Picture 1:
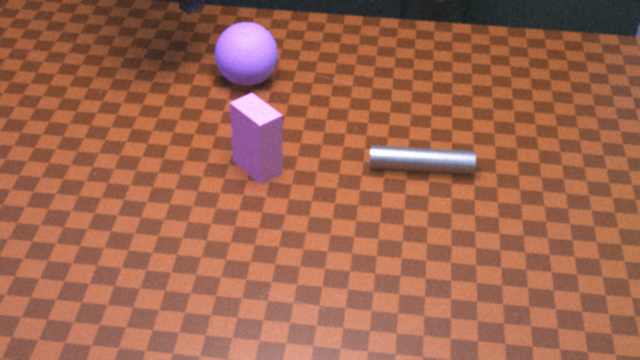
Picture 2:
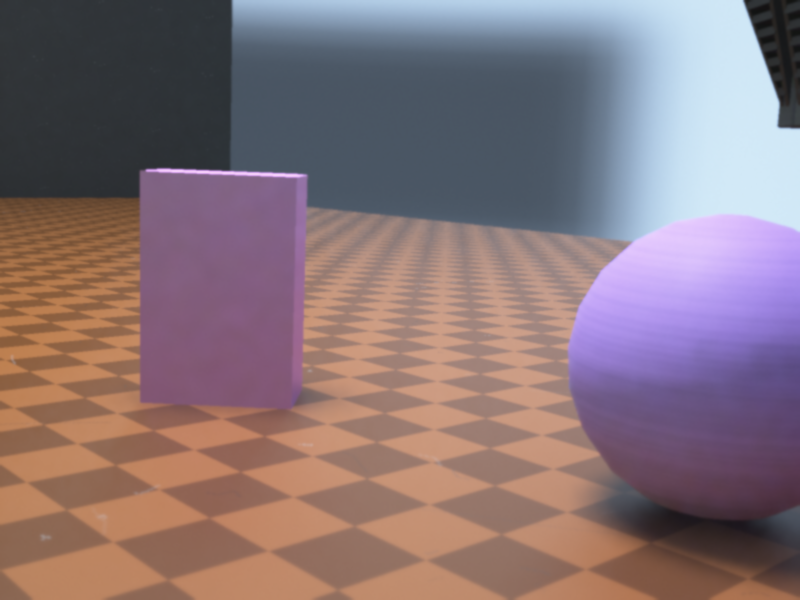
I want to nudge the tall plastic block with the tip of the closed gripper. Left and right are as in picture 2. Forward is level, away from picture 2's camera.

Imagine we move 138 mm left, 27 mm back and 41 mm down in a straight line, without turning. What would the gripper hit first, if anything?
Nothing
